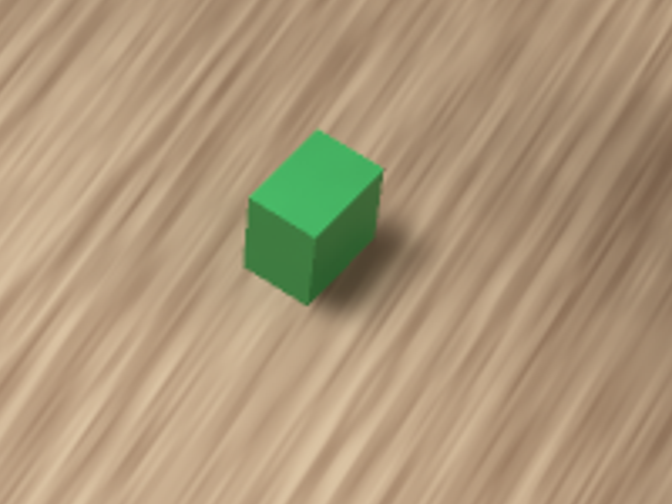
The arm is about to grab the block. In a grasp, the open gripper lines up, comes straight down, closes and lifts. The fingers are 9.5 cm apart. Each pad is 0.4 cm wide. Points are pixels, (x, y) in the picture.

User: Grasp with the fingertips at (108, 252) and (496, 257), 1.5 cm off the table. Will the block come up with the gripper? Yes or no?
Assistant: No
